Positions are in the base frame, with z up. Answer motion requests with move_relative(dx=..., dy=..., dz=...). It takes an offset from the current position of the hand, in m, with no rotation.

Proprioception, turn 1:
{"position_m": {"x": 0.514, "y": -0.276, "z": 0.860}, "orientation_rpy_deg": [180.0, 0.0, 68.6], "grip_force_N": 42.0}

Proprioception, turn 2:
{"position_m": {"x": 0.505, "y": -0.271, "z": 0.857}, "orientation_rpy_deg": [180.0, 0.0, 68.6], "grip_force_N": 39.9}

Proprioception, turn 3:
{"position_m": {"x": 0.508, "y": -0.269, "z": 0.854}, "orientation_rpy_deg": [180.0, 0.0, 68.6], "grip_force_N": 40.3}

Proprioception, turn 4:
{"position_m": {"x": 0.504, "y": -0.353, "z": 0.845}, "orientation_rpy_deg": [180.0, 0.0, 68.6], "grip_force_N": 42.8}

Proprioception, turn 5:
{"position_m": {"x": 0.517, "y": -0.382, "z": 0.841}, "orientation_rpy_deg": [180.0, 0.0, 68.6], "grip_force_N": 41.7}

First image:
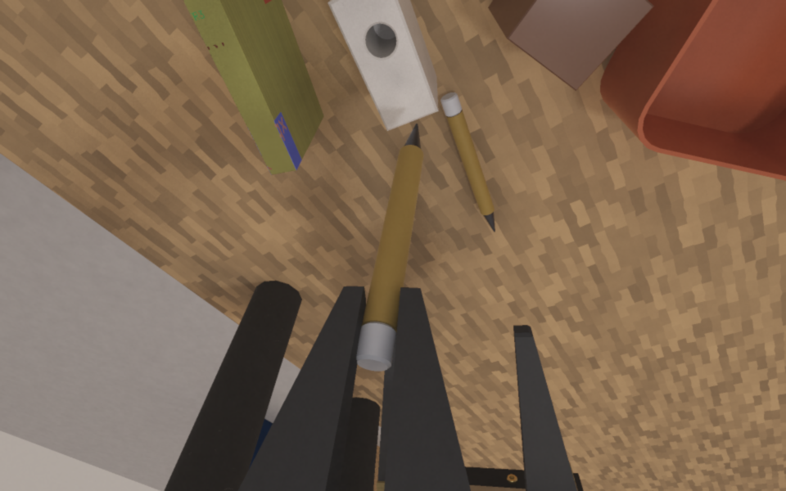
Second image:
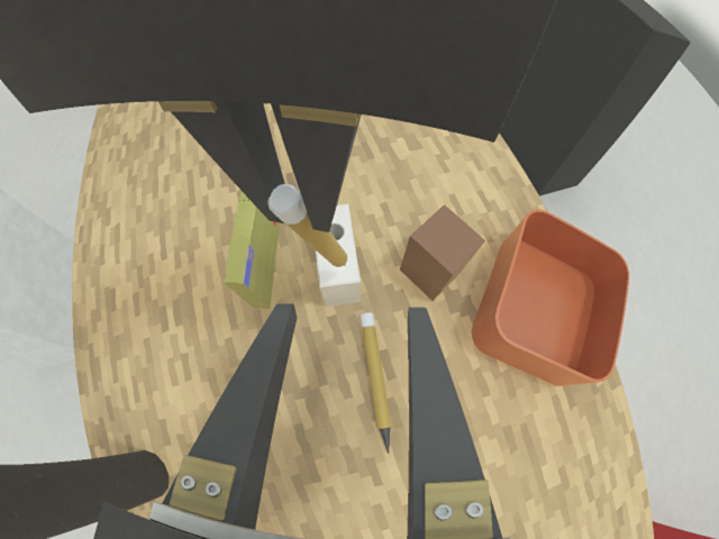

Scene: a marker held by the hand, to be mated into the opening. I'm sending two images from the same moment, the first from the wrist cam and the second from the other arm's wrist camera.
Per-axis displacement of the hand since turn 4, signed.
{"x": 0.013, "y": -0.029, "z": -0.004}

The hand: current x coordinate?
0.517

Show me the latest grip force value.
41.7 N
